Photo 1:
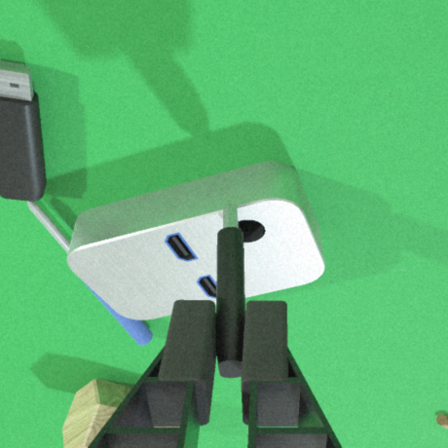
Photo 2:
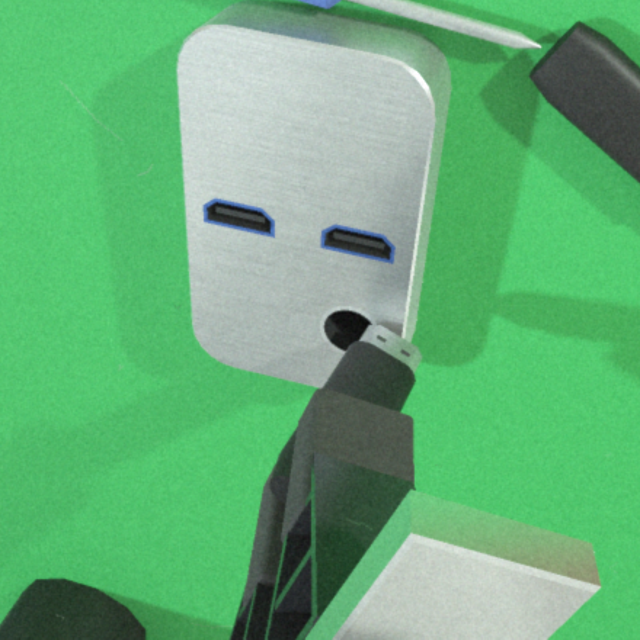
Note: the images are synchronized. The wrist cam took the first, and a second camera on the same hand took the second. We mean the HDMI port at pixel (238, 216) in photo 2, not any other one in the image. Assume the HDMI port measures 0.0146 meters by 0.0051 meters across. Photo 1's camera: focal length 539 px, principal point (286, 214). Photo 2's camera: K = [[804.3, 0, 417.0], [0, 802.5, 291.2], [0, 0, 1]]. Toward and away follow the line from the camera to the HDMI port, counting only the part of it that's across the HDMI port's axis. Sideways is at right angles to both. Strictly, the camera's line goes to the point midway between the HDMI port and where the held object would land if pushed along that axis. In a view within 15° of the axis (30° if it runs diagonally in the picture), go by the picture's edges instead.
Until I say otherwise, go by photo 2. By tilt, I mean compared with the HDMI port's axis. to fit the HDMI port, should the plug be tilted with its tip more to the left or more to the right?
left

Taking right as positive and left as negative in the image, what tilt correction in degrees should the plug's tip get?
-6°

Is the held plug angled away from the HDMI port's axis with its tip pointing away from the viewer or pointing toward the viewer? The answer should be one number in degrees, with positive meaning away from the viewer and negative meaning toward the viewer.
0

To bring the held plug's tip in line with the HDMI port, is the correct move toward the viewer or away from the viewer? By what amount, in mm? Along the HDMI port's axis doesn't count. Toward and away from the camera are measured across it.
toward, 8.3 mm

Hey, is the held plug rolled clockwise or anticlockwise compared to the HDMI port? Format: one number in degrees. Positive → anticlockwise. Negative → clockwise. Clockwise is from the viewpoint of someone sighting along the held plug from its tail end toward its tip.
-18

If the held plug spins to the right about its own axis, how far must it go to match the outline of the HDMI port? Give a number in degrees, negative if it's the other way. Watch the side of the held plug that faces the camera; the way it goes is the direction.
-18

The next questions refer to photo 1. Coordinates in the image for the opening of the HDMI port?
(210, 287)

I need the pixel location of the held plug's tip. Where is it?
(230, 216)

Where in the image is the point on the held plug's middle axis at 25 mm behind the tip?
(231, 285)

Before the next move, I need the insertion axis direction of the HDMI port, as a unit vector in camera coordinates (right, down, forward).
[-0.08, -0.75, 0.66]

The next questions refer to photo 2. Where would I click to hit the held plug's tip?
(395, 341)

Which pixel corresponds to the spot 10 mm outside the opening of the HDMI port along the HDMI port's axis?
(220, 240)

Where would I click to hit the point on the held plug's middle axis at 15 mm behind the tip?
(372, 381)

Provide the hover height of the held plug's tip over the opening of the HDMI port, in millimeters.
1.9 mm

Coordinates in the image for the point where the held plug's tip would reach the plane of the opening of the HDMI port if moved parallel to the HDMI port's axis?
(397, 336)

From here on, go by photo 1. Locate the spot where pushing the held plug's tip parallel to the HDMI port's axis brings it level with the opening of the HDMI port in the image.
(230, 212)

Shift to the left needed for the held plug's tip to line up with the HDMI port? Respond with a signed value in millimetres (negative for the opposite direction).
7.1

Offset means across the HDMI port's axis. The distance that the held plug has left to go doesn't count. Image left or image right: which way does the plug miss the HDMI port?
Image right
